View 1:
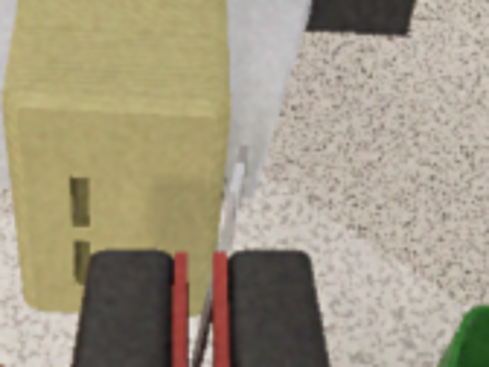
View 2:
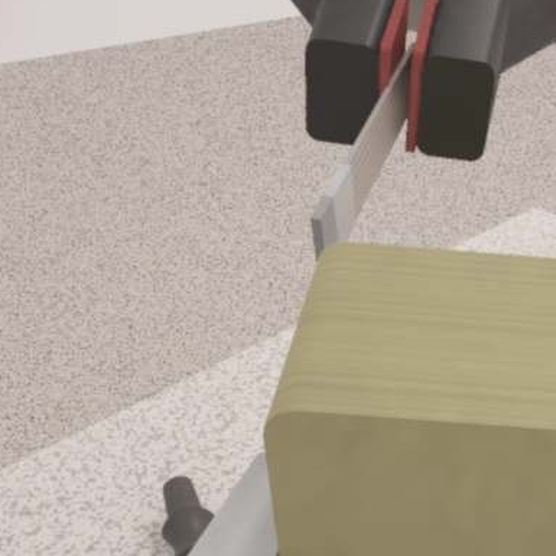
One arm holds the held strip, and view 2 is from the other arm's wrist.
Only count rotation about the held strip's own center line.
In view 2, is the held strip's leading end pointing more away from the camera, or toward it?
toward

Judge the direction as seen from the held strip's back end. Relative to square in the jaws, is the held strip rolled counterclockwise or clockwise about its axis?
clockwise
